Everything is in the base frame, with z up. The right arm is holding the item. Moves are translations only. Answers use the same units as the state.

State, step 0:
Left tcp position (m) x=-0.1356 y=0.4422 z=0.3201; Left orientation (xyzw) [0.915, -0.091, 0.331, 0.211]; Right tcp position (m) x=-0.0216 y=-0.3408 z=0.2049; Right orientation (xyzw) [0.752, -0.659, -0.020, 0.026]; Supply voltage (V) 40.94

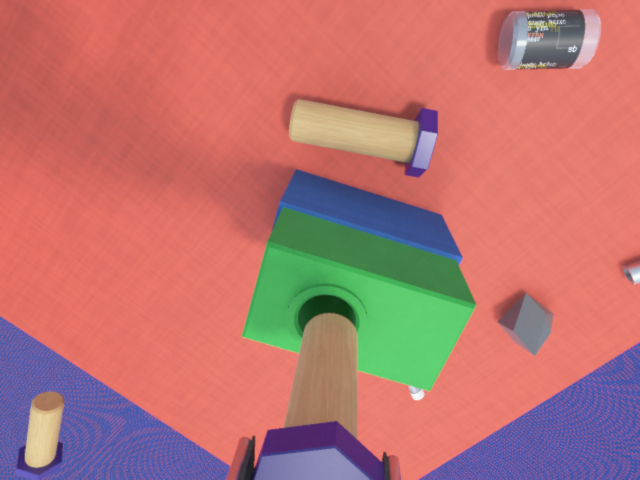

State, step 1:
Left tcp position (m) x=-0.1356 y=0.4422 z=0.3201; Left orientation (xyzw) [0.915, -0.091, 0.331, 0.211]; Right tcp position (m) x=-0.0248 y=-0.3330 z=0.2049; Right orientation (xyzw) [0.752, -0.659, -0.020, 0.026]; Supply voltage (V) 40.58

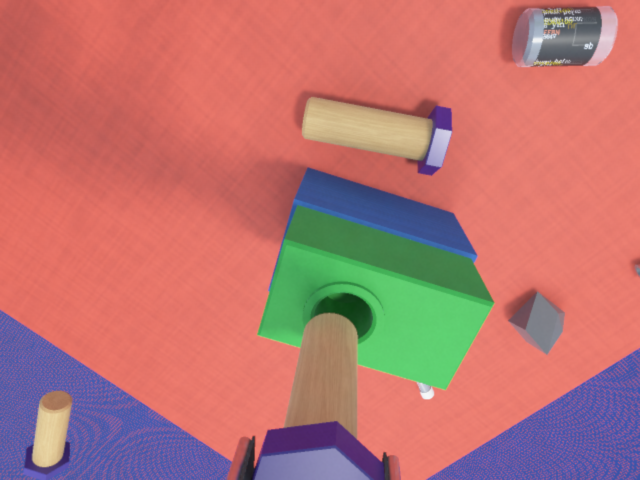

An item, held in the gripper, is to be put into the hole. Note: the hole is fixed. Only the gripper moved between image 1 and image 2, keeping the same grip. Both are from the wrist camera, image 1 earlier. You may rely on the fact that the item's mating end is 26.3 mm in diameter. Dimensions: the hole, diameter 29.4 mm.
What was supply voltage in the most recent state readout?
40.58 V
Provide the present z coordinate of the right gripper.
0.2049 m
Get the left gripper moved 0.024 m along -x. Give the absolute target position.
x=-0.1596 y=0.4422 z=0.3201
